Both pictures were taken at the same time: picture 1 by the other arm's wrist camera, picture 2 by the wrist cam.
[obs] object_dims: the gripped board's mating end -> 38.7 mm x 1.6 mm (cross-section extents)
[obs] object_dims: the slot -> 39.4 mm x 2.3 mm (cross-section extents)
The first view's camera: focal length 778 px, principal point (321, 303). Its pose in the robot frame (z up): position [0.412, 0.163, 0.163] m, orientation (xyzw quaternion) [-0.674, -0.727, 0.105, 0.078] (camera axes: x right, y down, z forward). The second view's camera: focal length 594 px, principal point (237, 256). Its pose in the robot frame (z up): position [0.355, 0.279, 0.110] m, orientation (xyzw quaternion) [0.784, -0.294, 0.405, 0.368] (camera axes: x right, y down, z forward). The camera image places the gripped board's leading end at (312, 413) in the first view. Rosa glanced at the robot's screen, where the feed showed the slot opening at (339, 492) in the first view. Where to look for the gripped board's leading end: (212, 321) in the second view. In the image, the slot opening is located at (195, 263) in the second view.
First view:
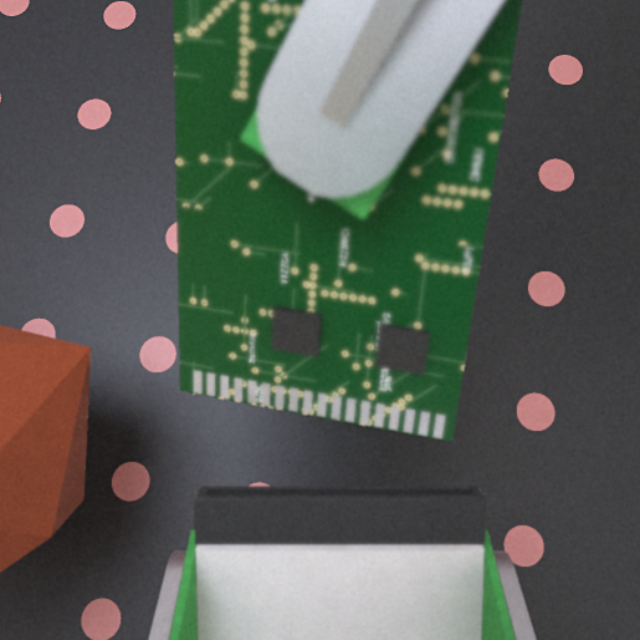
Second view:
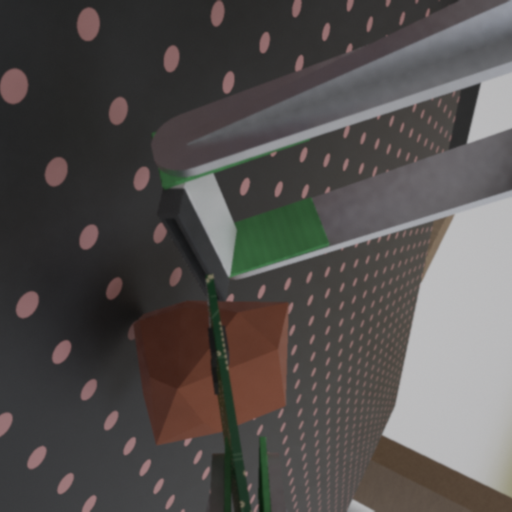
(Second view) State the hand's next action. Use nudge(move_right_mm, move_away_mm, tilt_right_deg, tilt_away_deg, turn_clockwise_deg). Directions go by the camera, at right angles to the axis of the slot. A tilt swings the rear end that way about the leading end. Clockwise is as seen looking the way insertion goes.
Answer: nudge(-6.3, -1.9, -15, 9, -13)
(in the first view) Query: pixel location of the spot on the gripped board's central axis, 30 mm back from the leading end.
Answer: (326, 205)
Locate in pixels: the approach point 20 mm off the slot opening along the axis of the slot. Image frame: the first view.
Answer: (340, 358)
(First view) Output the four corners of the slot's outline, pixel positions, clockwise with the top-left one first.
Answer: (207, 489), (471, 489), (474, 494), (205, 494)
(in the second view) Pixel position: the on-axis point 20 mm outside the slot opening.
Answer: (181, 340)
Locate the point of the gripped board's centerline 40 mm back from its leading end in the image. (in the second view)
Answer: (239, 496)
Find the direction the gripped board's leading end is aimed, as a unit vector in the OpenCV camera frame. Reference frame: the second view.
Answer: [-0.16, -0.79, 0.59]
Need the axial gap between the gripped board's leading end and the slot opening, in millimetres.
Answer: 13 mm
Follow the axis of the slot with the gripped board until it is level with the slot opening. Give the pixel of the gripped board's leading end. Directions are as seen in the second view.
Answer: (220, 271)
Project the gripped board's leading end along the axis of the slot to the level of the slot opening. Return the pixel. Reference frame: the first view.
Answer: (313, 505)
